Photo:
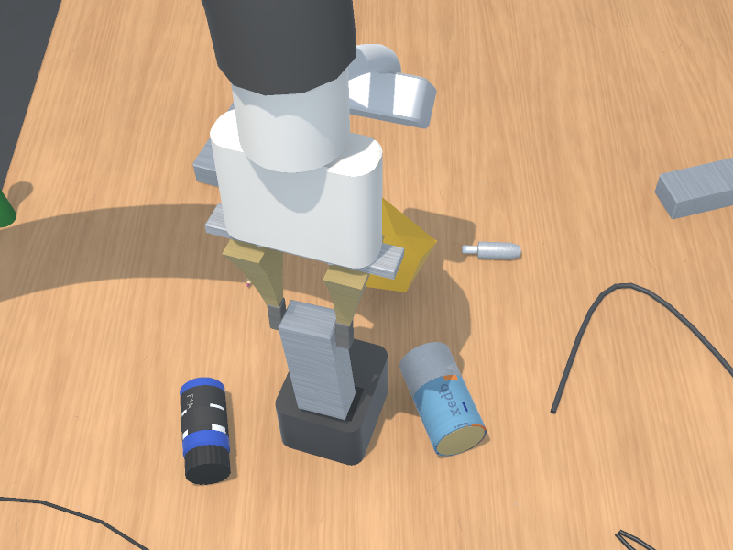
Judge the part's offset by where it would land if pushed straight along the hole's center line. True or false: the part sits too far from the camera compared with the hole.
False

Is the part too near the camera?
Yes

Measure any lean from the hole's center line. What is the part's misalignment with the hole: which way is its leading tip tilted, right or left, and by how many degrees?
Right, 3 degrees

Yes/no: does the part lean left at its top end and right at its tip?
yes

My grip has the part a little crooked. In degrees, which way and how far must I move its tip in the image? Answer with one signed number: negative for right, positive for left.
3°

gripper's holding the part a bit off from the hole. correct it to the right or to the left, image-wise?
to the right

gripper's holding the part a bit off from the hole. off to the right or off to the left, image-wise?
to the left

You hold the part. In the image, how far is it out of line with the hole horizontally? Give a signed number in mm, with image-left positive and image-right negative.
+2 mm
